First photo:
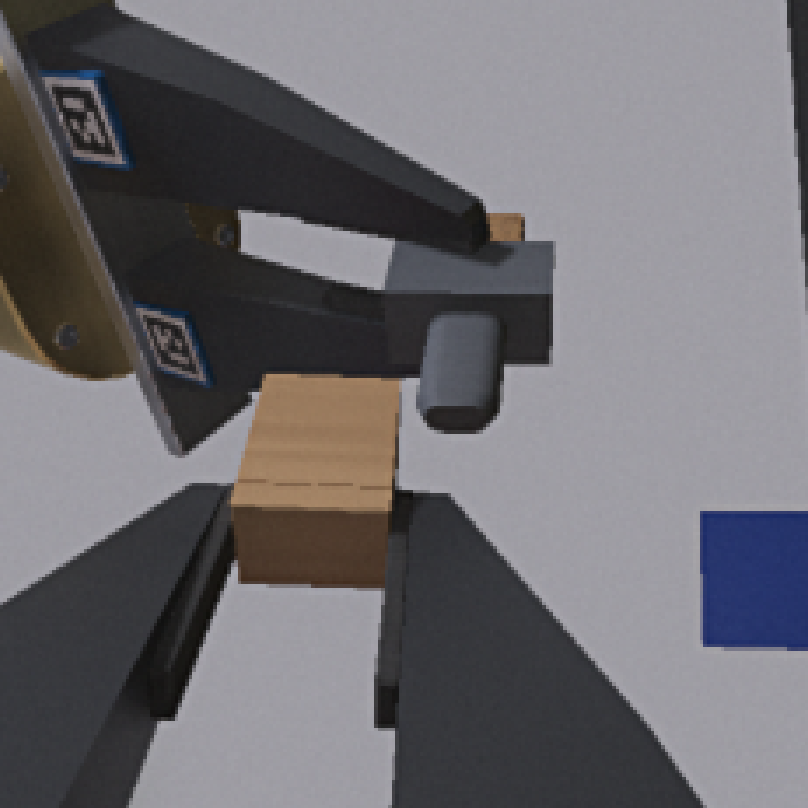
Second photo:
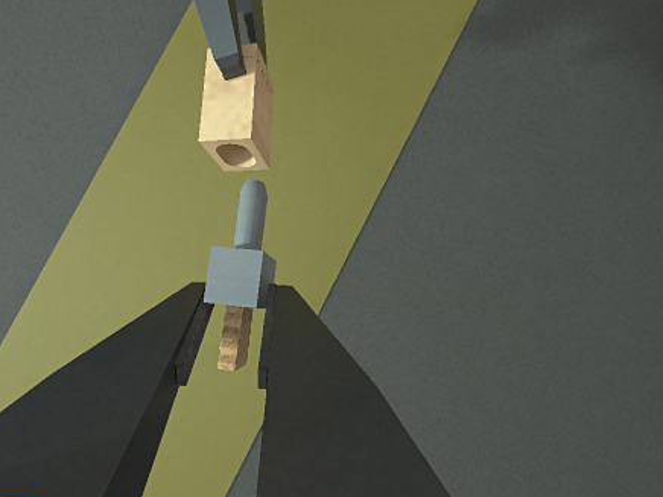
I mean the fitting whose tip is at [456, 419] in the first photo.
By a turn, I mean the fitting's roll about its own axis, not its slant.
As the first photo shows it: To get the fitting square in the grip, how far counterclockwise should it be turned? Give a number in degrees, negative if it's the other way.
+6
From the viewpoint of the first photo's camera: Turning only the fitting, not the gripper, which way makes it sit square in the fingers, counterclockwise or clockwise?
counterclockwise
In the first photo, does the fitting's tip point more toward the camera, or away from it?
toward
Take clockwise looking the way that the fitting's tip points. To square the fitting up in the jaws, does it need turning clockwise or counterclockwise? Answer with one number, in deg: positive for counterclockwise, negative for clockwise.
-6
